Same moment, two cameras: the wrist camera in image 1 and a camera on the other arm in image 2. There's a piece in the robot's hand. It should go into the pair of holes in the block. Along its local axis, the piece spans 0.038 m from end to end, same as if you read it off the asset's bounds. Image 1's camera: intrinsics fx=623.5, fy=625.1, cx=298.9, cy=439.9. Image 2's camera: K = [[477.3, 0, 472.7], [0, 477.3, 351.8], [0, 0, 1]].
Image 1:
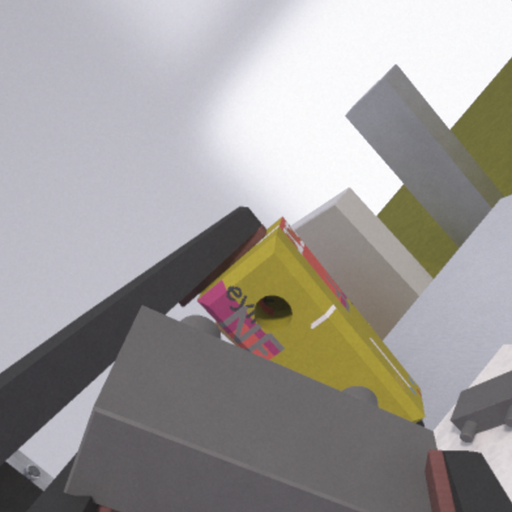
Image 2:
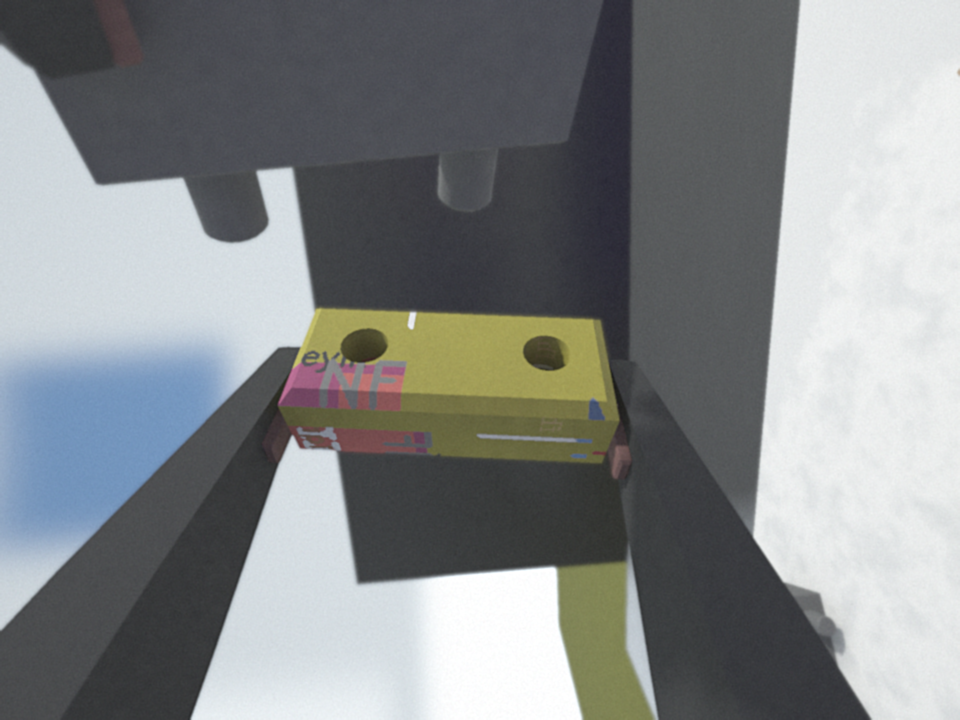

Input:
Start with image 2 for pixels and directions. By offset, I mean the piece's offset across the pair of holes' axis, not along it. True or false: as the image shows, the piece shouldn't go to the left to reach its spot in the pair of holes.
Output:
True
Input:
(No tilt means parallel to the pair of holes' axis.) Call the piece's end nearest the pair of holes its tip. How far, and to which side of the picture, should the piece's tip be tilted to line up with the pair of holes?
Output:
5° to the right
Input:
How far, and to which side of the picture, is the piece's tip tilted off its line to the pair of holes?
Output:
5° to the left
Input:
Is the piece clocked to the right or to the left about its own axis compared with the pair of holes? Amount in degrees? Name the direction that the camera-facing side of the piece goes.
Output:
24 degrees right
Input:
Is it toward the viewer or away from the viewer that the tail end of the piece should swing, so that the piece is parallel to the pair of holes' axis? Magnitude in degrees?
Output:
2 degrees away
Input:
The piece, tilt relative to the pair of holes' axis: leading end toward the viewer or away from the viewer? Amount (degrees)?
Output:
2 degrees away
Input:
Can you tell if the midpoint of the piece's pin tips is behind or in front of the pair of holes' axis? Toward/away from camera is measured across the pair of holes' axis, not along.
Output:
Behind
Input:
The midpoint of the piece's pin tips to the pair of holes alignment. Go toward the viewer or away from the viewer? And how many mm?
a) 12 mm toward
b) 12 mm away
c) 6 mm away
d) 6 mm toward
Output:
d
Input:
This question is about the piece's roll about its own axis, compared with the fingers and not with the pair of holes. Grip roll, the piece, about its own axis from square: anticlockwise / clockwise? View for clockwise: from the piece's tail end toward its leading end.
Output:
Clockwise
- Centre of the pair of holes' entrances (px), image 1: [318, 366]
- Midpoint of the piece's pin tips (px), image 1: [280, 368]
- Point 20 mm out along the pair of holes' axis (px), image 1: [314, 412]
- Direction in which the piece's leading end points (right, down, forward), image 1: [0.03, -0.64, 0.77]
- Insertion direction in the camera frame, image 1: [0.07, -0.57, 0.82]
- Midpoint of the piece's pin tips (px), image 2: [359, 211]
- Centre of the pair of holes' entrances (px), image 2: [455, 348]
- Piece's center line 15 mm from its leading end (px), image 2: [349, 103]
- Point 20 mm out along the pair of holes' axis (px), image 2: [452, 256]
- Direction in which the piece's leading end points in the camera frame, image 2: [-0.10, 0.65, 0.76]
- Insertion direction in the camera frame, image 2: [-0.01, 0.67, 0.74]
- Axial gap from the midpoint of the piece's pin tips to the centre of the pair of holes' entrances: 25 mm
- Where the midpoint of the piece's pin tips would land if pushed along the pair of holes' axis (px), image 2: [381, 333]
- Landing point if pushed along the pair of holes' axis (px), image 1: [291, 314]
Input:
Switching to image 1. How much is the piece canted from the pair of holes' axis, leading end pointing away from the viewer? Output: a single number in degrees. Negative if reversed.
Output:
-4
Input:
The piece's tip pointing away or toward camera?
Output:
toward
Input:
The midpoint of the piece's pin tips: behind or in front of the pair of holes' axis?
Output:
In front
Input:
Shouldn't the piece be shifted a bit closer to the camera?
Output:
No
